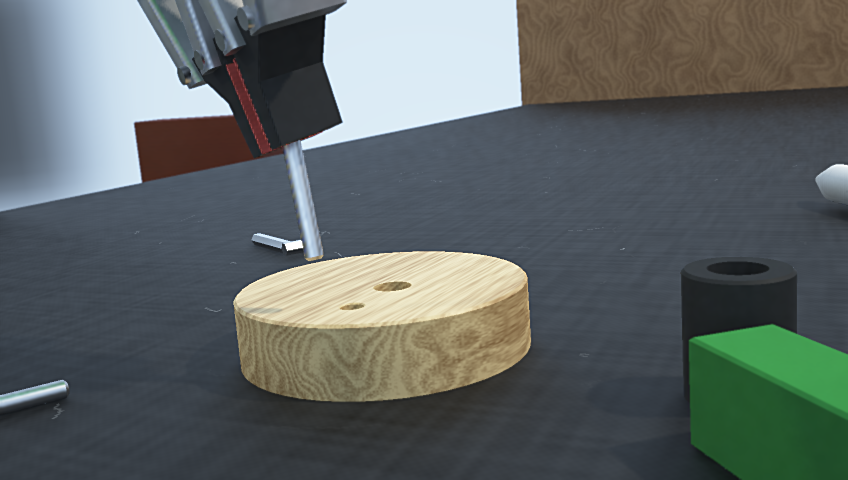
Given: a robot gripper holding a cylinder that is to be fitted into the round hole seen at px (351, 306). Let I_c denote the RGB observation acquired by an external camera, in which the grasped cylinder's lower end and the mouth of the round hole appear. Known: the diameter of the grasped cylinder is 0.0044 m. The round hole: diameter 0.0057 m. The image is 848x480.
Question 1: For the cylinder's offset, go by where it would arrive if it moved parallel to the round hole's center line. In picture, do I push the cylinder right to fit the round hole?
Yes
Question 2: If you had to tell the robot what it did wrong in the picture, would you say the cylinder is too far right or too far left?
I'd say it's too far left.
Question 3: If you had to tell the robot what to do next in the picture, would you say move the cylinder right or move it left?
I'd say move it right.
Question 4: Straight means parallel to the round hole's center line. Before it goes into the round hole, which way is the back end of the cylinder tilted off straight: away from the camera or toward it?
The back end is tilted 10° away from the camera.
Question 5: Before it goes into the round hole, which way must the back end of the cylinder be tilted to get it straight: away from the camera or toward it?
The back end must be tilted 10° toward the camera.
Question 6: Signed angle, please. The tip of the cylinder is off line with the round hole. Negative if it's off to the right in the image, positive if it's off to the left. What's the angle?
-6°
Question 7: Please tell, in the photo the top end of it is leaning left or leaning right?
left
